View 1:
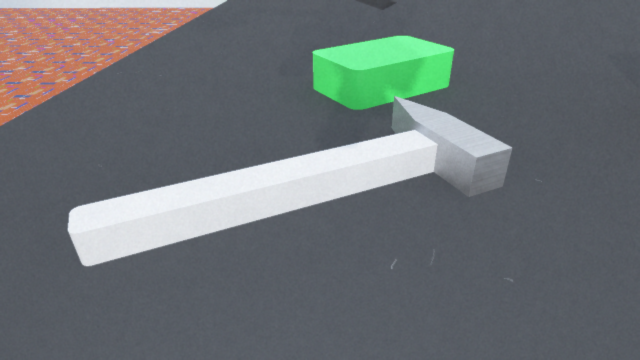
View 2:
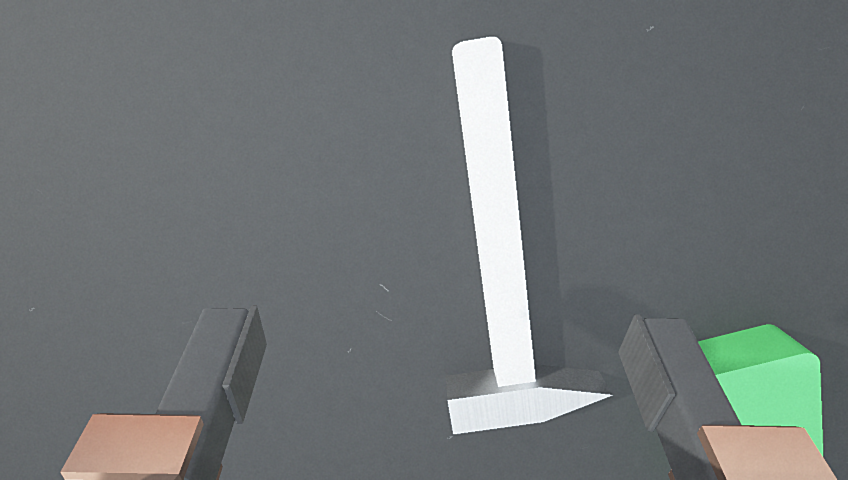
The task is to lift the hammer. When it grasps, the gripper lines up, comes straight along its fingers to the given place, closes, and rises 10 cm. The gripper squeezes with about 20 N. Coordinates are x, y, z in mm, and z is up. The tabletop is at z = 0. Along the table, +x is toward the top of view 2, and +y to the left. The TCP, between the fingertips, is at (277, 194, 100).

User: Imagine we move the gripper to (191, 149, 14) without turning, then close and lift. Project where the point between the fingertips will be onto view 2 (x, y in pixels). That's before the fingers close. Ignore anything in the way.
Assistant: (522, 393)

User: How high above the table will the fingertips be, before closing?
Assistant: 14 mm

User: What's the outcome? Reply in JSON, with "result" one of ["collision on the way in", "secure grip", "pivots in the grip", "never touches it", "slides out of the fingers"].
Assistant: {"result": "secure grip"}
